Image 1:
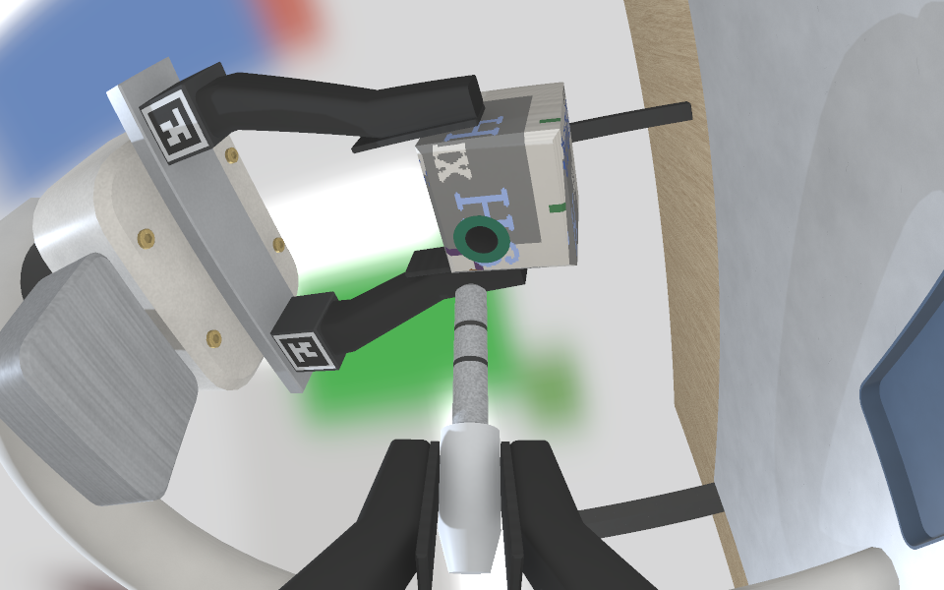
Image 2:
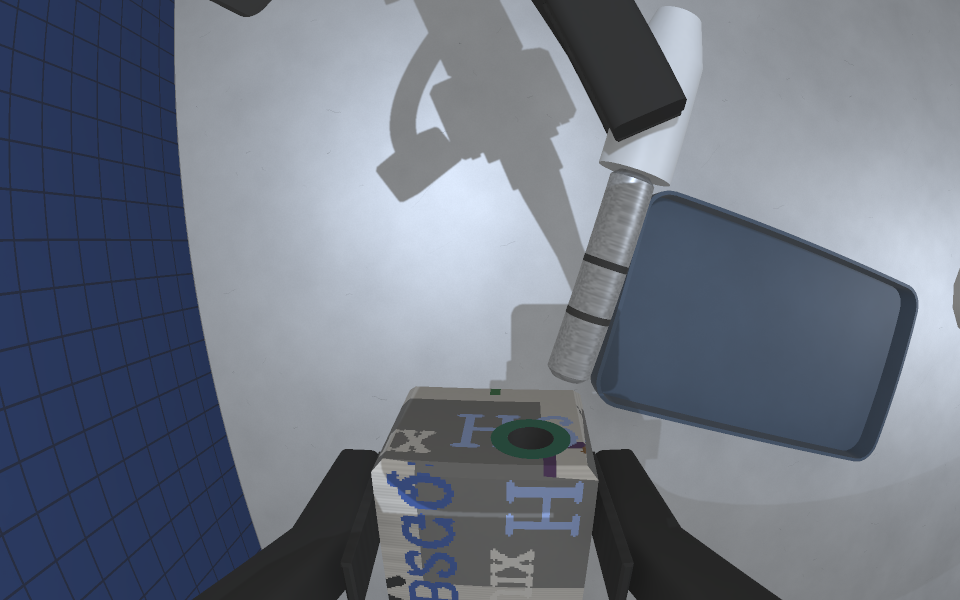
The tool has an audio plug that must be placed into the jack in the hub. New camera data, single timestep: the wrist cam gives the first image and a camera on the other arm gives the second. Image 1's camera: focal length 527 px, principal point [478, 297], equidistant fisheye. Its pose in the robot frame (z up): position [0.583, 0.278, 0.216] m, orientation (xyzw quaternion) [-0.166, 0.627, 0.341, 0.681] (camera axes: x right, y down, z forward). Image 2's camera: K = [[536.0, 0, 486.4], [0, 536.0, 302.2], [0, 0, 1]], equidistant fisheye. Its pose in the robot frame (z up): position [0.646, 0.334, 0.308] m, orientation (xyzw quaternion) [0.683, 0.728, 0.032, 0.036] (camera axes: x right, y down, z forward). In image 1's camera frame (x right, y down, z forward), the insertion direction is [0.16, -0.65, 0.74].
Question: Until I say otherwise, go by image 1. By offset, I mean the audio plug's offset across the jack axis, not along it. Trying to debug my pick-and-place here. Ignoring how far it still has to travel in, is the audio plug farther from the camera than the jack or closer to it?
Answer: Farther
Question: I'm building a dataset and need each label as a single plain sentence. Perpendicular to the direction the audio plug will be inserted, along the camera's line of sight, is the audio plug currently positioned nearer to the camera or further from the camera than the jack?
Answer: It is positioned further from the camera.
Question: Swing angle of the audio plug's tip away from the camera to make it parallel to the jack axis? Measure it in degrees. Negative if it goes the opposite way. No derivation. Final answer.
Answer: 13
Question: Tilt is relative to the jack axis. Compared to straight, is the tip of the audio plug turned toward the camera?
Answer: Yes
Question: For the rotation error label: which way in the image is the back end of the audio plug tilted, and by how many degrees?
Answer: Right, 12°
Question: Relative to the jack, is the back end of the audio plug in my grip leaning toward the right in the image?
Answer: Yes
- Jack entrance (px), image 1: [481, 239]
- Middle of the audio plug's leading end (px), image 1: [471, 290]
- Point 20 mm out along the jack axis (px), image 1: [464, 302]
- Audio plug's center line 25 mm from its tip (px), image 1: [470, 405]
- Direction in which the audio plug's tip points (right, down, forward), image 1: [0.00, -0.83, 0.55]
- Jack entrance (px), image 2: [530, 437]
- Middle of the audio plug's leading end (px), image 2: [566, 377]
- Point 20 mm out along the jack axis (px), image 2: [534, 311]
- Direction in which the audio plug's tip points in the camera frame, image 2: [-0.30, 0.94, 0.17]
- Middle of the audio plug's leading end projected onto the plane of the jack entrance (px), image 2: [562, 442]
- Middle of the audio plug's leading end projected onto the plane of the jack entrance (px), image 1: [479, 258]
